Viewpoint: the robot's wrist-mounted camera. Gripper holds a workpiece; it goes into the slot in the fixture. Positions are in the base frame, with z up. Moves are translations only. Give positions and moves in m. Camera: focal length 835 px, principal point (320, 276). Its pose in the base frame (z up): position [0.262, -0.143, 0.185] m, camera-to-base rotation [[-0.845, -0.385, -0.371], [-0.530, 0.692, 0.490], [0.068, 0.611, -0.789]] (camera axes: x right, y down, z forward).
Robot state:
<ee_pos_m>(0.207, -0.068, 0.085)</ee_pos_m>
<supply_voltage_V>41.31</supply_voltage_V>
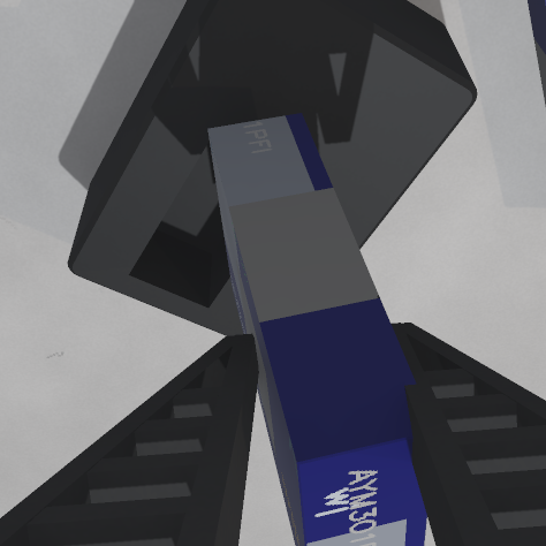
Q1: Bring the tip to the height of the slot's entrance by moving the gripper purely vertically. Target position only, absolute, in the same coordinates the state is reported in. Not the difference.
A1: (0.207, -0.068, 0.077)
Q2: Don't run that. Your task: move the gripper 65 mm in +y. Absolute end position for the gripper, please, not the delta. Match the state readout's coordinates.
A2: (0.207, -0.003, 0.085)
